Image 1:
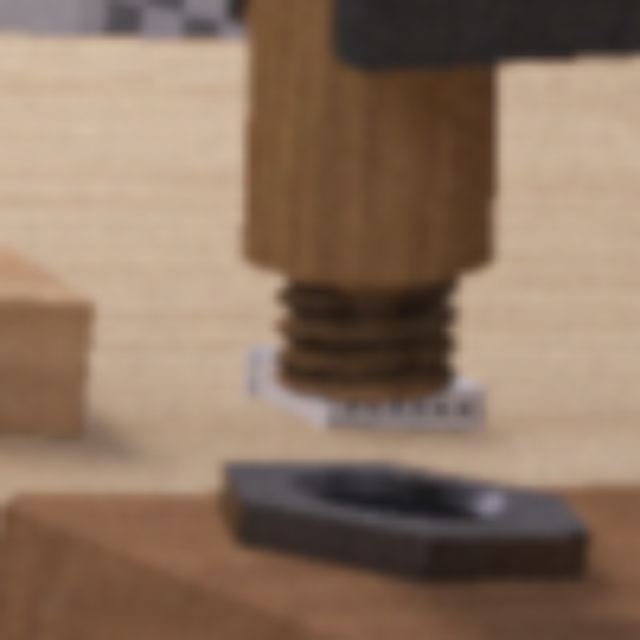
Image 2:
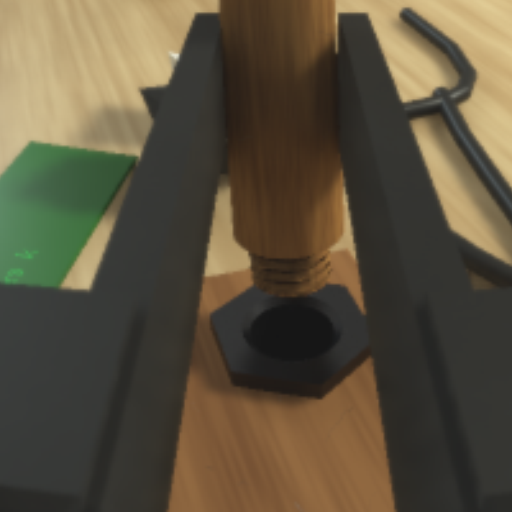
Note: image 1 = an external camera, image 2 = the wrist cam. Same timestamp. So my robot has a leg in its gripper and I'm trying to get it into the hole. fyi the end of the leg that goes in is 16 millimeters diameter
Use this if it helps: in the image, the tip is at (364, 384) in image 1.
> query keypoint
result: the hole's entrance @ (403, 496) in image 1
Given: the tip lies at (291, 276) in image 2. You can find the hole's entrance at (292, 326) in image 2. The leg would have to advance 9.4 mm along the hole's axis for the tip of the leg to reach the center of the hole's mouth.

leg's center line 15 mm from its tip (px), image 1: (369, 208)
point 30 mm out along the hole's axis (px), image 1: (448, 145)
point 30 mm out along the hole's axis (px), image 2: (293, 207)
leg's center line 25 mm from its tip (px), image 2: (285, 164)
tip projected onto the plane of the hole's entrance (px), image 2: (290, 310)
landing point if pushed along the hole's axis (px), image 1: (351, 493)

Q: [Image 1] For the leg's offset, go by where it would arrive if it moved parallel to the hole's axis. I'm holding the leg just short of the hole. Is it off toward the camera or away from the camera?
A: It's off toward the camera.

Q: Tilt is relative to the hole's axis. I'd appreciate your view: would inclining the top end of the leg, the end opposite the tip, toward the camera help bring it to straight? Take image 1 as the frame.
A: No

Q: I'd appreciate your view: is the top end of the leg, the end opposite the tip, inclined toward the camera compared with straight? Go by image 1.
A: Yes
